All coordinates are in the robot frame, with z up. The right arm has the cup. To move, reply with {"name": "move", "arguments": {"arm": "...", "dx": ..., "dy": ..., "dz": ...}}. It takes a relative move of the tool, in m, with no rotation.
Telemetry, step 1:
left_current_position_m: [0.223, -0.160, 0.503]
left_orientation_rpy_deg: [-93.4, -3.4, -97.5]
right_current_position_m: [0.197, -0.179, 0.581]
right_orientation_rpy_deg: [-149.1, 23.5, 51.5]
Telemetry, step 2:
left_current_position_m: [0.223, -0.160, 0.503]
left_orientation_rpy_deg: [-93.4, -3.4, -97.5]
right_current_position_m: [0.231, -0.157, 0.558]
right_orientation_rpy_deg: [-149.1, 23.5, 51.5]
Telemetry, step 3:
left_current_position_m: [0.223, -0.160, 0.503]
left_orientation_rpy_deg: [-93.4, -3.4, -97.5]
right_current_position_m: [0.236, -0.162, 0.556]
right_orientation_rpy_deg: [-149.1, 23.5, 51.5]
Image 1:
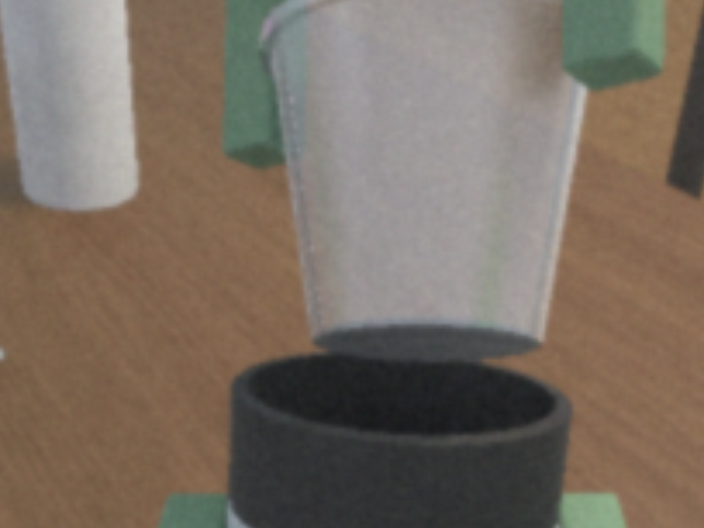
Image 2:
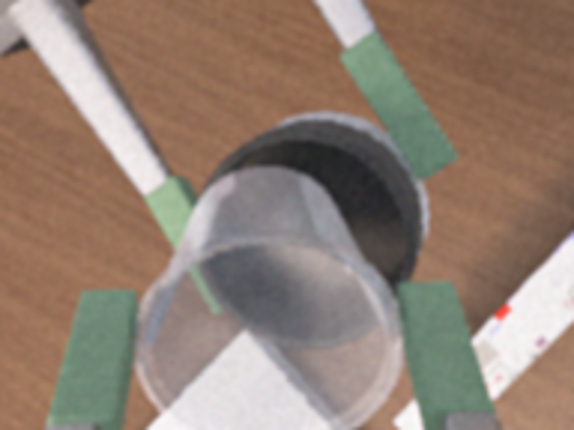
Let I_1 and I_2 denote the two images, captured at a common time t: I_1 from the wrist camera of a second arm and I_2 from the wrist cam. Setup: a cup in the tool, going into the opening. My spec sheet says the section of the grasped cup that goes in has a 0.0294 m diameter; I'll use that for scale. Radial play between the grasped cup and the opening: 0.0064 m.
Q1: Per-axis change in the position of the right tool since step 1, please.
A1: [0.039, 0.017, -0.025]
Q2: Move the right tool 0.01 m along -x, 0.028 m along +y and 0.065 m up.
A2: {"name": "move", "arguments": {"arm": "right", "dx": -0.010, "dy": 0.028, "dz": 0.065}}
